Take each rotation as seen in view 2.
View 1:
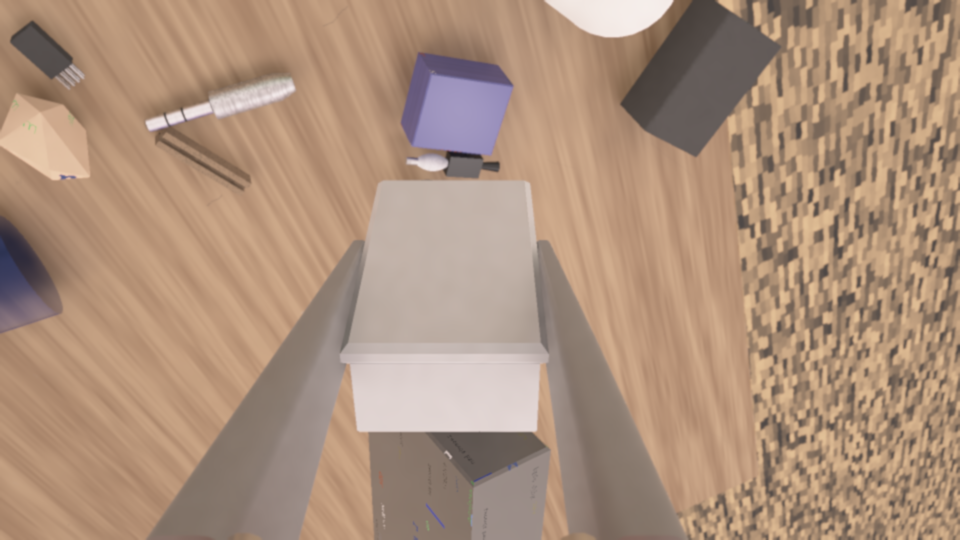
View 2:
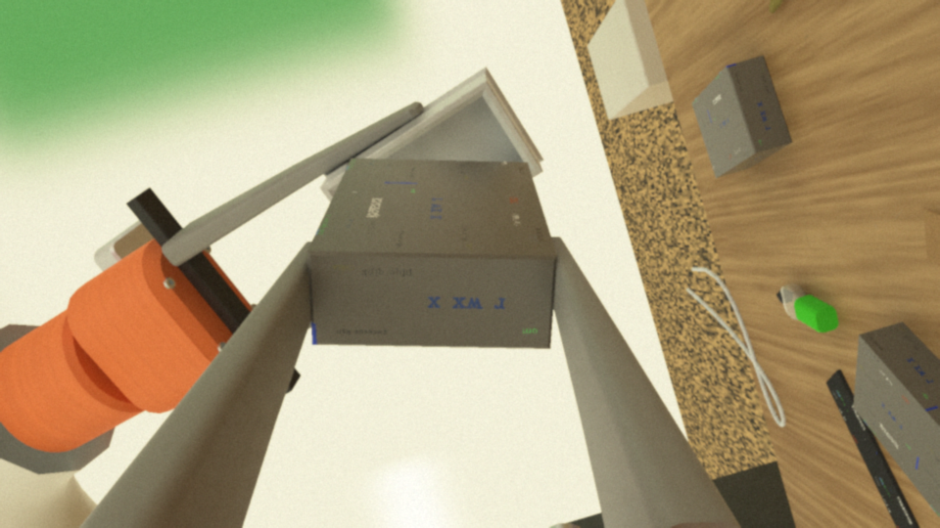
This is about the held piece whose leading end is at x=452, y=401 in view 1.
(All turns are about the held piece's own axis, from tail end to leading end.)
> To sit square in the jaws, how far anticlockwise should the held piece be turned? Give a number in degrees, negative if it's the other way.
2

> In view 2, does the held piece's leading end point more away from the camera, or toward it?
Away

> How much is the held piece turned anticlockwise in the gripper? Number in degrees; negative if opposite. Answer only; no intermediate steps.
-2
